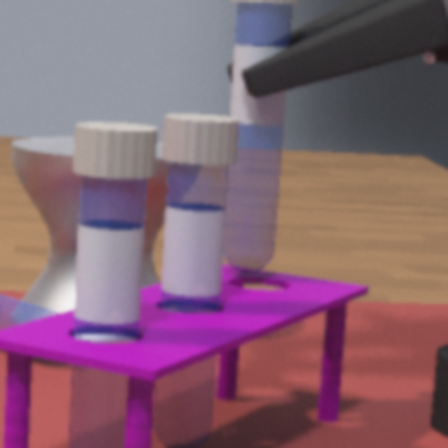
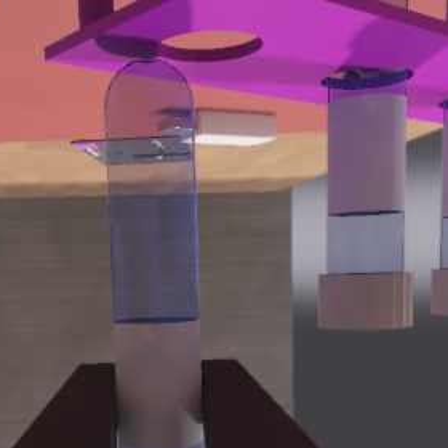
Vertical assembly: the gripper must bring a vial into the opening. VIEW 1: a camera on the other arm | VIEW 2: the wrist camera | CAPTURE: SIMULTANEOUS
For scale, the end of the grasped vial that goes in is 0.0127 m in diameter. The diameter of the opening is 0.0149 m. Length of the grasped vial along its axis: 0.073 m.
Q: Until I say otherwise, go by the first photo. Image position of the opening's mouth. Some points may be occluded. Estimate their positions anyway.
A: (259, 283)
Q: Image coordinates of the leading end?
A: (246, 271)
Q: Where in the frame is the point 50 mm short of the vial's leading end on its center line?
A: (260, 63)
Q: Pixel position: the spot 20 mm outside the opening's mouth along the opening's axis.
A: (265, 199)
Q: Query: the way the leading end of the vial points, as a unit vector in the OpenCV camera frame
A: [-0.05, 0.98, 0.17]
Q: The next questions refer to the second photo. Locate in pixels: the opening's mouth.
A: (209, 47)
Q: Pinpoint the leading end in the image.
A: (147, 60)
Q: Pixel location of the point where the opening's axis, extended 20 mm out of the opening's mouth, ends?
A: (212, 197)
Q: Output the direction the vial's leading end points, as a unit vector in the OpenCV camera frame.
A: [-0.03, -0.99, -0.16]
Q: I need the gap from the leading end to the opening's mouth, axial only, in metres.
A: 0.0011 m
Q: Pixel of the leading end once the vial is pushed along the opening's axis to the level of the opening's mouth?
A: (147, 52)
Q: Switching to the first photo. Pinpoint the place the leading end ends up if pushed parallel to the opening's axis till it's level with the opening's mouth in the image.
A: (246, 276)
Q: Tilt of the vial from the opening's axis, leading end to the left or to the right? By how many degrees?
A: 0°
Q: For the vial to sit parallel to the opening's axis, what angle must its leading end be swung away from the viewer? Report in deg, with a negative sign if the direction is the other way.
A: 0
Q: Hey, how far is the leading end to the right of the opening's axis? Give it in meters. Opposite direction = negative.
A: -0.0033
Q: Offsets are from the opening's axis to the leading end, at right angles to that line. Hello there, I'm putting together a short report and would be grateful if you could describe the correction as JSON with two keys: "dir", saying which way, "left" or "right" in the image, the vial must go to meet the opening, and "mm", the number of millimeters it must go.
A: {"dir": "right", "mm": 3.3}
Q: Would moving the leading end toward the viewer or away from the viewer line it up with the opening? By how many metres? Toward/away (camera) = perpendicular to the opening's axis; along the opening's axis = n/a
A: toward, 0.0081 m
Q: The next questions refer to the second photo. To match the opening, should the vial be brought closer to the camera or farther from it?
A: Closer
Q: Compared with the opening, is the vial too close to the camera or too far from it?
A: Too far
